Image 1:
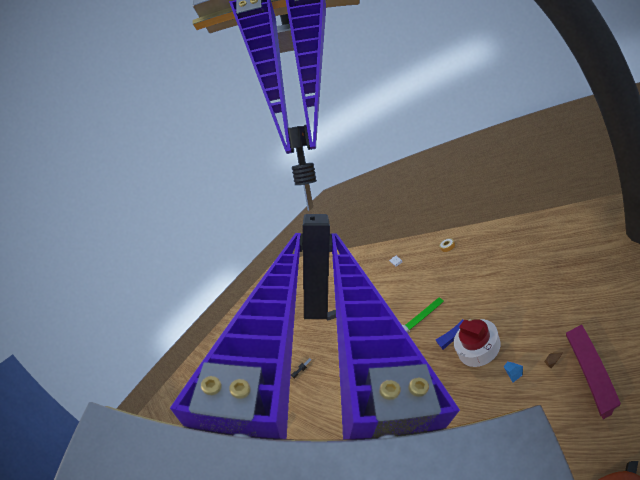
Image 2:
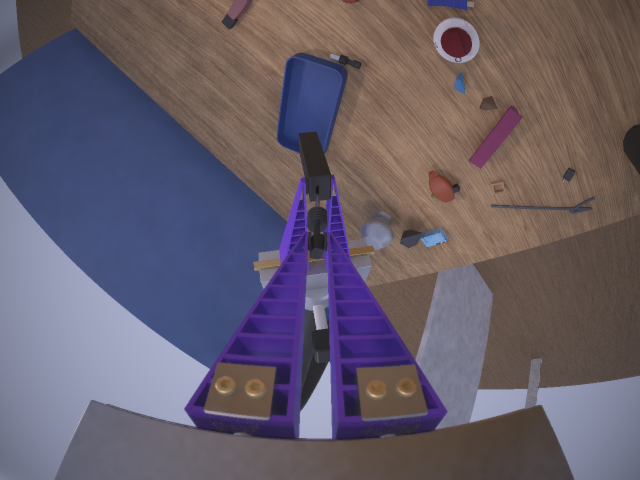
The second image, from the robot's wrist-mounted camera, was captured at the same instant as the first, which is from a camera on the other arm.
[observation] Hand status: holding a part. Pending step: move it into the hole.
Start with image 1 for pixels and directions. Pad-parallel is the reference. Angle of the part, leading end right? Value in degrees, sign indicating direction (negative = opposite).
0
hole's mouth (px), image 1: (312, 218)
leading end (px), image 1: (310, 209)
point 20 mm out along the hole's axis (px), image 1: (312, 184)
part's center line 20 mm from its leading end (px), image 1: (304, 175)
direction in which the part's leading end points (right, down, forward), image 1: [0.16, 0.93, 0.33]
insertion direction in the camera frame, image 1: [-0.01, 0.94, 0.33]
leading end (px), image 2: (317, 198)
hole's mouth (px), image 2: (317, 190)
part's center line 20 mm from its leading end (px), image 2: (317, 219)
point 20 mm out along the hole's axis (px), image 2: (322, 210)
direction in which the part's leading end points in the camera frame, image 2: [0.00, -0.77, 0.64]
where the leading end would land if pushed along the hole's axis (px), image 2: (316, 192)
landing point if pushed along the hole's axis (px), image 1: (310, 219)
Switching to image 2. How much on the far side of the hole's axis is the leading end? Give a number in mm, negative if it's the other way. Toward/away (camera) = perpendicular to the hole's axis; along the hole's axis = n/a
1.6
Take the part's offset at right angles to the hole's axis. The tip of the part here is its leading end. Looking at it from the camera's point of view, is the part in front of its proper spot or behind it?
behind
